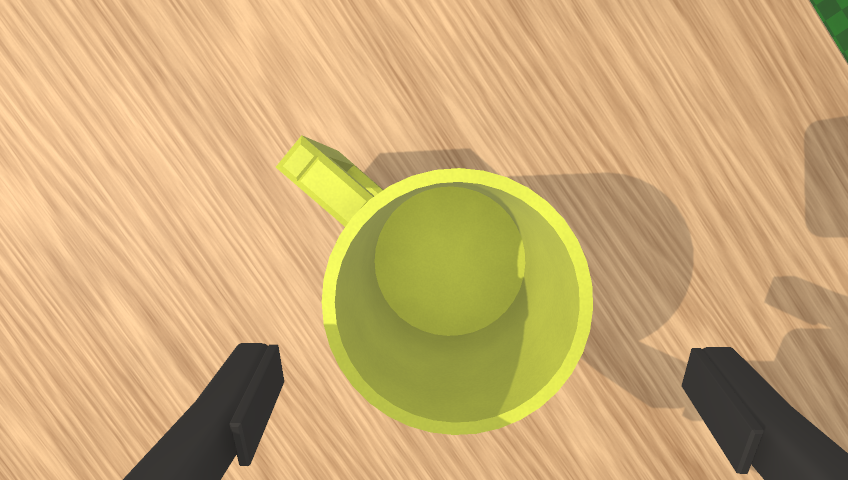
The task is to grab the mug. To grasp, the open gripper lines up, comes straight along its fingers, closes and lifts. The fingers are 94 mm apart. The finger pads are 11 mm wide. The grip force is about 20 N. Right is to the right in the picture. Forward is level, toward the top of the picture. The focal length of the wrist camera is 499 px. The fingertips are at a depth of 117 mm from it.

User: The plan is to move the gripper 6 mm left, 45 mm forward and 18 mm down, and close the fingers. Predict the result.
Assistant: It slips out as the fingers close.

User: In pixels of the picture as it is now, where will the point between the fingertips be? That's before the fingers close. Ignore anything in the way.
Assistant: [452, 173]

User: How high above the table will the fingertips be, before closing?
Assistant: 85 mm

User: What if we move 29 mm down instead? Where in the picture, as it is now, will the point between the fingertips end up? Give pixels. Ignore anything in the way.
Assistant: [473, 331]
